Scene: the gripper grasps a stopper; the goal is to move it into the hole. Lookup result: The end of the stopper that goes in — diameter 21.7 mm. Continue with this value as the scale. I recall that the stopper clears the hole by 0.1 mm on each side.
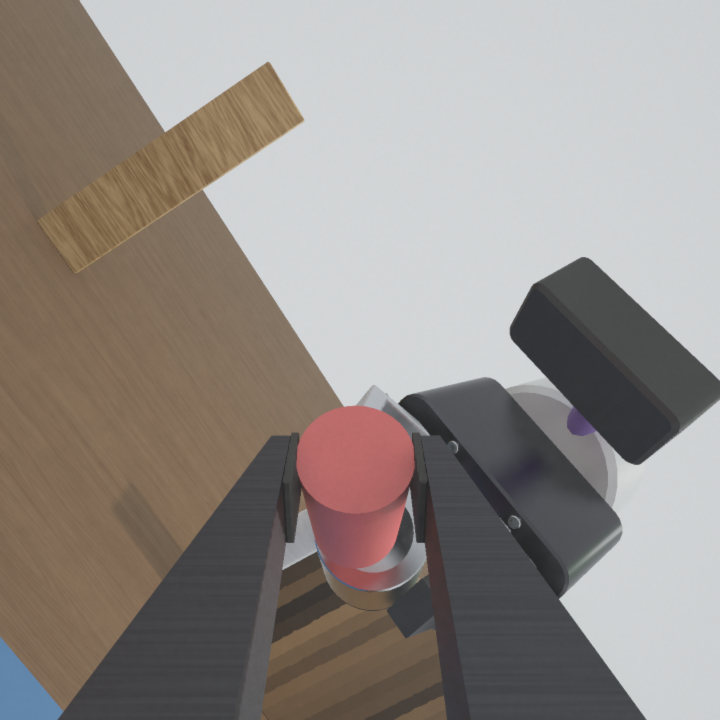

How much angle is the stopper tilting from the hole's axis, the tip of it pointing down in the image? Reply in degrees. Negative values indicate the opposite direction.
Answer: 8
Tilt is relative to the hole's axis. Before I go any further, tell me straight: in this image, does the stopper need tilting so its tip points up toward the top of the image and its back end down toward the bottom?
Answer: Yes
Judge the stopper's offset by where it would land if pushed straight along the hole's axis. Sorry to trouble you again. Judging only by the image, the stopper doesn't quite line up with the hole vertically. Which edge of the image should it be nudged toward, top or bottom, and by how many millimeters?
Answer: Top, 4.1 mm
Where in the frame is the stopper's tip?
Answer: [355, 526]
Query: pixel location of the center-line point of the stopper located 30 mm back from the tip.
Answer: [355, 471]
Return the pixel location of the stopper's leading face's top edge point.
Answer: [355, 487]
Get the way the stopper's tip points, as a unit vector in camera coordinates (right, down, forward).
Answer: [-0.01, 0.57, 0.82]
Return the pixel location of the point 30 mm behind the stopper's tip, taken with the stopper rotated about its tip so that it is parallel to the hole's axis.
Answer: [353, 490]
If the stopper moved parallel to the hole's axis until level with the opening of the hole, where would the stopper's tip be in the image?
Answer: [356, 545]
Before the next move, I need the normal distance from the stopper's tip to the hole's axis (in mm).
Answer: 6.0 mm
